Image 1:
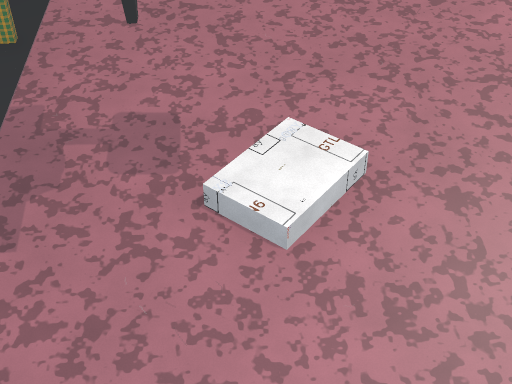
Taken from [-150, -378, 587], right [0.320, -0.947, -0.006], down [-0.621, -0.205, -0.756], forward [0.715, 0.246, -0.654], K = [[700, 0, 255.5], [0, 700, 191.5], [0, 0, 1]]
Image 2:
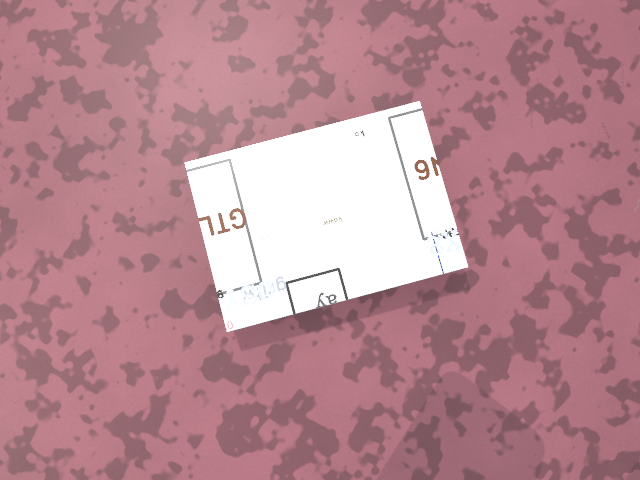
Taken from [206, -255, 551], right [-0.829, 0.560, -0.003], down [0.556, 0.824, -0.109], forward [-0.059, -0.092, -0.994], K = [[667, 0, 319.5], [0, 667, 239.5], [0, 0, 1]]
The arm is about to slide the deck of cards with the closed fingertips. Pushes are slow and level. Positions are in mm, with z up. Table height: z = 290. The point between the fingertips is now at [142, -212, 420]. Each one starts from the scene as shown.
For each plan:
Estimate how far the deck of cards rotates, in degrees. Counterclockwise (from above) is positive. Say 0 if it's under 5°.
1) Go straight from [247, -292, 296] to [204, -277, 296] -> 9
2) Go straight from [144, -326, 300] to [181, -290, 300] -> 0
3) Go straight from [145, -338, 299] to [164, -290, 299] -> -16
